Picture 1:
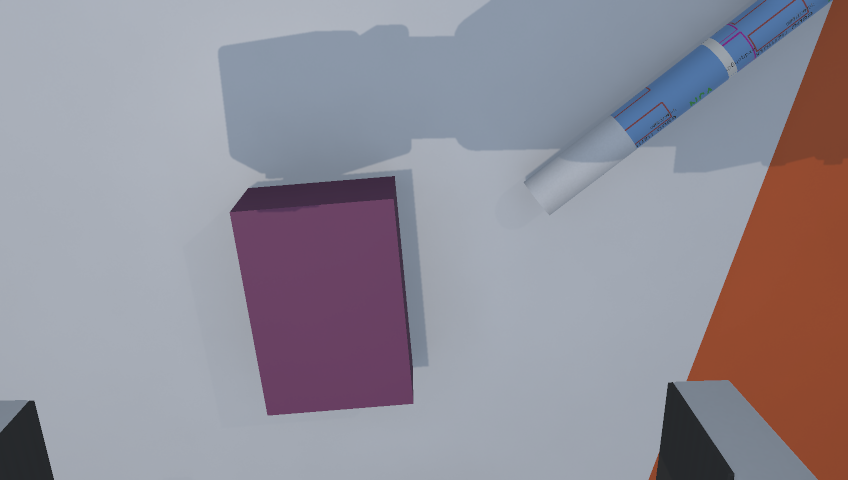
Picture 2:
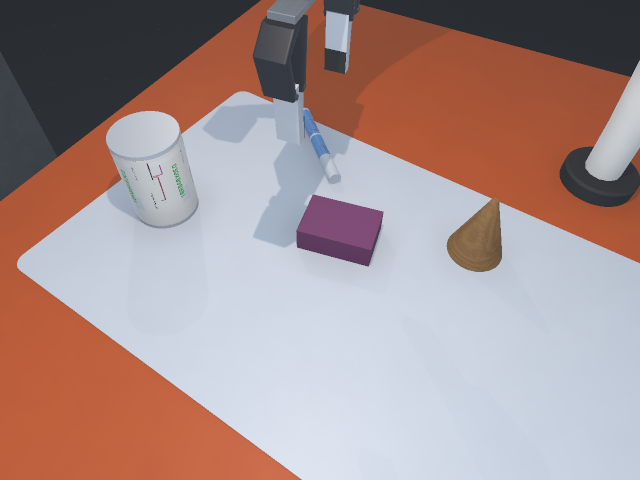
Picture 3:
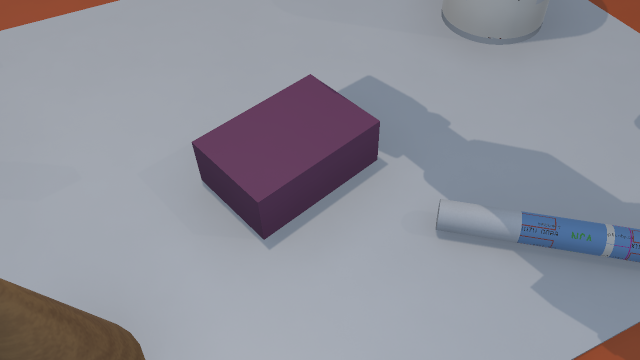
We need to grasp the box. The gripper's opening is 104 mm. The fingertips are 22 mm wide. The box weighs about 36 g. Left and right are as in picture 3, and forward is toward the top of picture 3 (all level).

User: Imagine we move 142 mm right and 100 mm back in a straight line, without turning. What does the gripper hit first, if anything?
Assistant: Nothing
